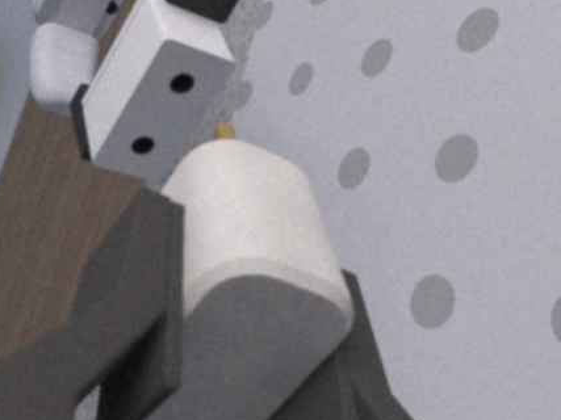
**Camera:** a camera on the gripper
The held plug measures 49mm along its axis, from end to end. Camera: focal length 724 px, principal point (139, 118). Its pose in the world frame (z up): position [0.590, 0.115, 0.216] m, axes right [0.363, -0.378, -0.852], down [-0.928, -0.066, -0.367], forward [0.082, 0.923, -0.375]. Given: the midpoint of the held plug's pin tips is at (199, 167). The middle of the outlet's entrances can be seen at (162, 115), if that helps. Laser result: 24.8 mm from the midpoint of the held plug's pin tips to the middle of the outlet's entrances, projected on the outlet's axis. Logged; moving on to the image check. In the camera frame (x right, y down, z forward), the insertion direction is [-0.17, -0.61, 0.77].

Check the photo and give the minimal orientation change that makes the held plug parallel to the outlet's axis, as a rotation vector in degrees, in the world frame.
[9, -6, -2]
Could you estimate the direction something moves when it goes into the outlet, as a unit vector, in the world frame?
[0.57, 0.82, 0.08]
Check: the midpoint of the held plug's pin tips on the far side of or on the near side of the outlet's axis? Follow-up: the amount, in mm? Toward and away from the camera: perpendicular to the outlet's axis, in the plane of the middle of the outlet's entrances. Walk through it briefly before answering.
Tip at (199, 167), outlet at (162, 115)
Gap along the axis ≈ 24.8 mm
Pushed straight in, it lands at (174, 93)
Its miss has a component of 17.0 px to the near side
Scale that way ≈ 3.44 px/mm
Offset = 17.0 / 3.44 = 4.9 mm
=> 4.9 mm to the near side
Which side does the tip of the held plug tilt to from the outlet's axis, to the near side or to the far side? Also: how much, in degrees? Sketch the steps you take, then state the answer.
Tip at (199, 167)
30 mm back along its center line: (214, 274)
If it were straight, that would be at (241, 288)
The difference has a component of 18.5 px to the near side
At about 3.75 px/mm, that's 18.5 / 3.75 = 4.9 mm
Its tail end leans asin(4.9 / 30) = 9° that way, so its tip points to the far side
=> 9° to the far side
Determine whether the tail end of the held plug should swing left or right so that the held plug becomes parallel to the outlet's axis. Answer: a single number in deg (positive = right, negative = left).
6
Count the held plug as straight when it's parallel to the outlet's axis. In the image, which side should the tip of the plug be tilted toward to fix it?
Left
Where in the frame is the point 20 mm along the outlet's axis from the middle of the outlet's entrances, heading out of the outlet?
(180, 174)
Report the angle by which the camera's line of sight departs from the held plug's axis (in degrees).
35
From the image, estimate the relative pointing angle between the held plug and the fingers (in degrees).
9
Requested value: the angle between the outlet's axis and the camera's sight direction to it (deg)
40
